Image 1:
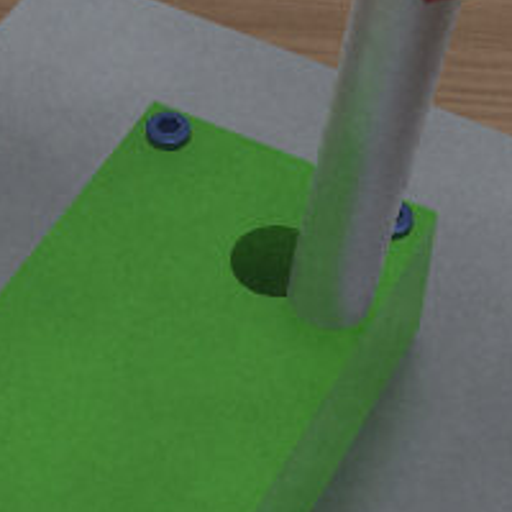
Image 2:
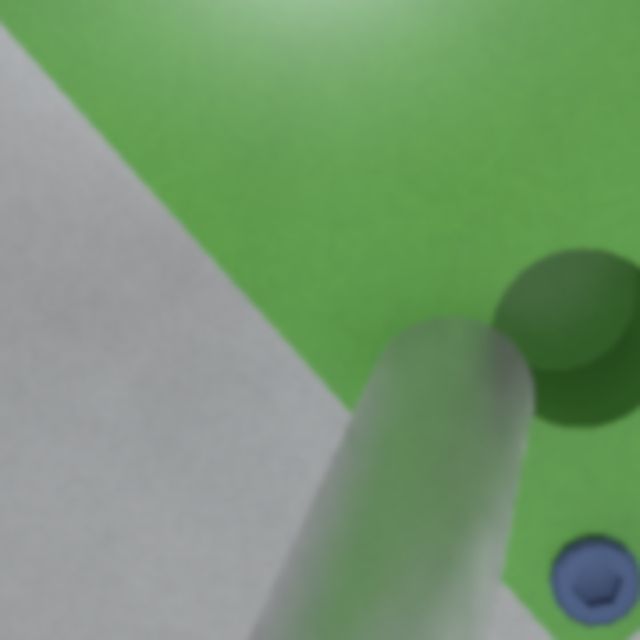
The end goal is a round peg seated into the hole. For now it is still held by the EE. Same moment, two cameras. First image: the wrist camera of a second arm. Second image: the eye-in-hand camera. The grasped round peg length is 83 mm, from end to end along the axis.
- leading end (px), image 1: (329, 293)
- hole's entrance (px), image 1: (277, 260)
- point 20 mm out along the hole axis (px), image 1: (284, 163)
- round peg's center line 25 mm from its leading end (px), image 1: (357, 187)
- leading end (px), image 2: (451, 395)
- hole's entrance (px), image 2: (582, 339)
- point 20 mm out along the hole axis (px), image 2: (613, 395)
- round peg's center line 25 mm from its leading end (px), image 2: (421, 488)
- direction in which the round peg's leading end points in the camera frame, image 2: [0.15, -0.21, 0.97]
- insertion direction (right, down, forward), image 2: [0.02, -0.18, 0.98]
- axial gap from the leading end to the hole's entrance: 1.9 mm
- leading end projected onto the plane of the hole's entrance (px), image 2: (450, 390)
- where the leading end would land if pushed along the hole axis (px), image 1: (328, 302)
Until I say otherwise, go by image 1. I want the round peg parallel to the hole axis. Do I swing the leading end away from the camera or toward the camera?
toward
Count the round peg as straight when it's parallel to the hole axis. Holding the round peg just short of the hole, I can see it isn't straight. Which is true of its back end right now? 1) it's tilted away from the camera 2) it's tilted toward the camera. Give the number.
2
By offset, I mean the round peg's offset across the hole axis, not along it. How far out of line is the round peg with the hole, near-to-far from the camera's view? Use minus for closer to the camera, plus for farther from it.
-7.0 mm
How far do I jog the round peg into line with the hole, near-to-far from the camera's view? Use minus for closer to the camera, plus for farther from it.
+7.0 mm
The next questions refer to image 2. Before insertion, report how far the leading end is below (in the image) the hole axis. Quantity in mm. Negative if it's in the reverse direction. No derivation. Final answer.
+3.9
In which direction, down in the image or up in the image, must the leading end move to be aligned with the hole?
up
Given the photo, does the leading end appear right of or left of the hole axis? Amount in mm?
left, 9.7 mm
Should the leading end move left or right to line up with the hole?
right
